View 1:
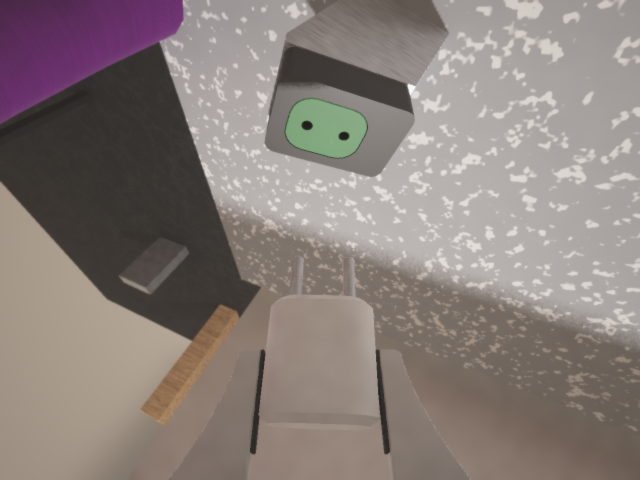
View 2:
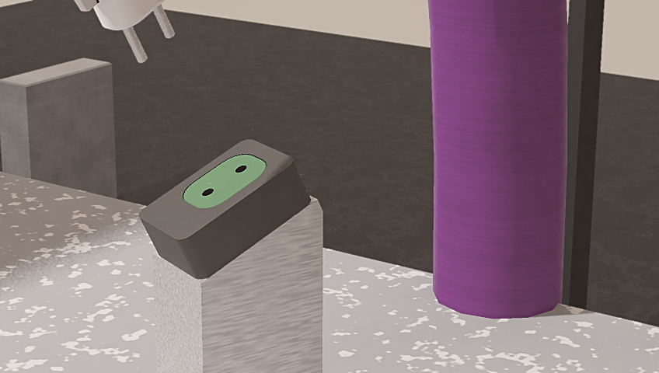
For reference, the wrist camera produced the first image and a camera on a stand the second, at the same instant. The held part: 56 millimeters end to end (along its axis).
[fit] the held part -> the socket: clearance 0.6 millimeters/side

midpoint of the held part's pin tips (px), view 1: [323, 258]
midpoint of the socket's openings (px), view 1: [325, 130]
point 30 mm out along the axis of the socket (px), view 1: [324, 175]
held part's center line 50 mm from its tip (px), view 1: [319, 404]
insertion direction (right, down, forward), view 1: [0.03, -0.83, 0.55]
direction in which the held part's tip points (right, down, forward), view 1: [0.03, -0.83, 0.55]
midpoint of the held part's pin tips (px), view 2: [157, 48]
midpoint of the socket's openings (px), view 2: [224, 180]
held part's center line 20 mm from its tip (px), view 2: [137, 8]
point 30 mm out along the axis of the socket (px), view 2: [198, 125]
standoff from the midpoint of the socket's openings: 70.7 mm
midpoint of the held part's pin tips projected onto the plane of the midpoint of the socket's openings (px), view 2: [220, 180]
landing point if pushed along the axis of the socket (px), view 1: [326, 134]

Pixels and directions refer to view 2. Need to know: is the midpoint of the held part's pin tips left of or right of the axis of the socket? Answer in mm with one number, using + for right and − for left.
-1.7

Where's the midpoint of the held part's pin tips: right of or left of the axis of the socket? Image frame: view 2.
left

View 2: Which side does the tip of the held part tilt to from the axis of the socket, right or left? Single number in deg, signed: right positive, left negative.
0.0

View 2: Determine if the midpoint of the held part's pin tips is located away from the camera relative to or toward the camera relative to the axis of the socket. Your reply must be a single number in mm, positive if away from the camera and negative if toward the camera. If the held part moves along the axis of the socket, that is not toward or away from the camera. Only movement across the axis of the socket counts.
1.4

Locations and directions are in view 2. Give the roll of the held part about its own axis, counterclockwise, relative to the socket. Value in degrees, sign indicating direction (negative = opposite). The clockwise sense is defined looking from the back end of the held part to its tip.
18.2

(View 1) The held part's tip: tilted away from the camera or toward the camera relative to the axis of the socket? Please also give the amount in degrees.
0.0 degrees
